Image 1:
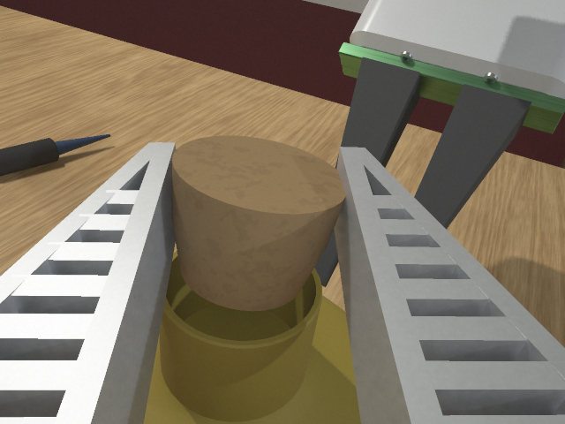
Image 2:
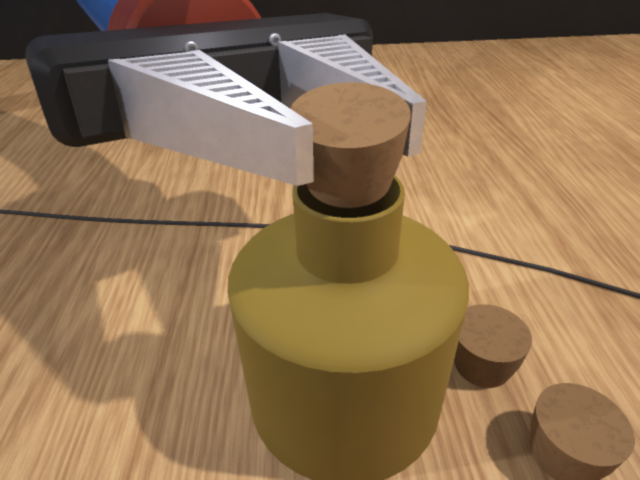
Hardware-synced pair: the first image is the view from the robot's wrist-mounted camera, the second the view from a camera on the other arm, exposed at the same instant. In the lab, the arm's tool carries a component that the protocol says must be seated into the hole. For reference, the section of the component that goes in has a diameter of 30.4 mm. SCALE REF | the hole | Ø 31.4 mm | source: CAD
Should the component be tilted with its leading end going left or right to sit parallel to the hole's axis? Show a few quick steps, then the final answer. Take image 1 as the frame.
Leading end at (242, 269)
20 mm back along its center line: (259, 182)
If it were straight, that would be at (249, 187)
The difference has a component of 9.3 px right
At about 5.46 px/mm, that's 9.3 / 5.46 = 1.7 mm
Its upper end leans asin(1.7 / 20) = 5° that way, so its leading end points left
=> Right
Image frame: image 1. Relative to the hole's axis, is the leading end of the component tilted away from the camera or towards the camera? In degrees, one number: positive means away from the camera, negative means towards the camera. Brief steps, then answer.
If it were straight, the component would be seen about 48° from end-on
It's seen about 55° from end-on
Its upper end leans 55 - 48 = 7° away from the camera, so its leading end points towards the camera
=> -7
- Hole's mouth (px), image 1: (241, 281)
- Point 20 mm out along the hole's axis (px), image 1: (248, 201)
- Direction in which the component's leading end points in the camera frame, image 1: [-0.19, 0.86, 0.47]
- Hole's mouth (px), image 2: (348, 188)
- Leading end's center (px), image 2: (348, 179)
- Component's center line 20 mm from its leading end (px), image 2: (349, 121)
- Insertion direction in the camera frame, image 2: [0.02, 0.79, 0.62]
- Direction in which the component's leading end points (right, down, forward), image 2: [0.04, 0.69, 0.72]
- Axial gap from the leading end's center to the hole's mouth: 3.1 mm
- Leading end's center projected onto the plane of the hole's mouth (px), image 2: (348, 188)
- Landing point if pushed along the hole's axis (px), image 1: (241, 280)
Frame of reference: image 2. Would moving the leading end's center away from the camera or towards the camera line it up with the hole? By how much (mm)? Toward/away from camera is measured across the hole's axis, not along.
0.0 mm
